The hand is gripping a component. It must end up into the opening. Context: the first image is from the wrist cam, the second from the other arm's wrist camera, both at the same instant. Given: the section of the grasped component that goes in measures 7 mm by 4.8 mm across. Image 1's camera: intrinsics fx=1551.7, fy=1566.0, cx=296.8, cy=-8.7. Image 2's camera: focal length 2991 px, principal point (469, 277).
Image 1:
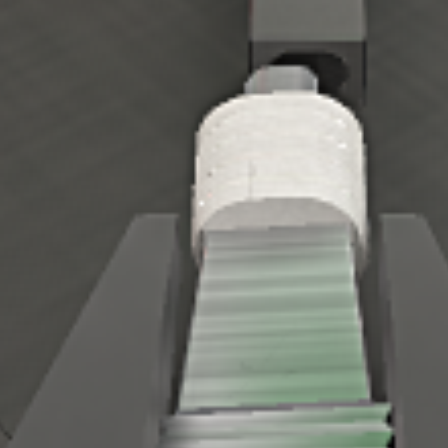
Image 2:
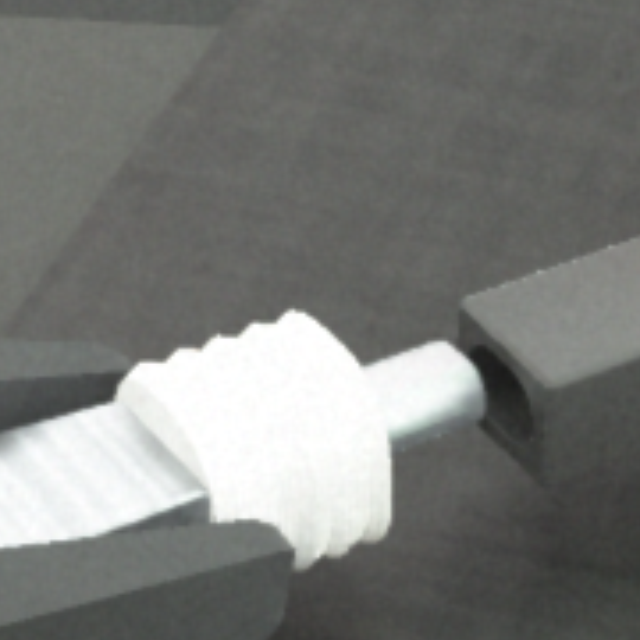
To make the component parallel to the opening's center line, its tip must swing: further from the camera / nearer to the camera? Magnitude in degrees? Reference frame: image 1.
0 degrees

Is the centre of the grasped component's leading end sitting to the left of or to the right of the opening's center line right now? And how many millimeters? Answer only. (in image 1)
2.5 mm left
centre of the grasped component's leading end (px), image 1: (282, 84)
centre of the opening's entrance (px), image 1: (307, 75)
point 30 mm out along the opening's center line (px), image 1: (309, 308)
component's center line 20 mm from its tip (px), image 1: (280, 232)
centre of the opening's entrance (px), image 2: (499, 395)
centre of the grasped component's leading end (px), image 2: (459, 380)
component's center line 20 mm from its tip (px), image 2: (203, 473)
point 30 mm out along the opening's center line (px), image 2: (107, 540)
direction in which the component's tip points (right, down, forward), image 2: [0.84, -0.29, 0.46]
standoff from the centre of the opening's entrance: 1.7 mm
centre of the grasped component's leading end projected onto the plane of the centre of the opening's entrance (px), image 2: (479, 372)
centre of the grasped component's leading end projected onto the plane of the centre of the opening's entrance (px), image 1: (282, 73)
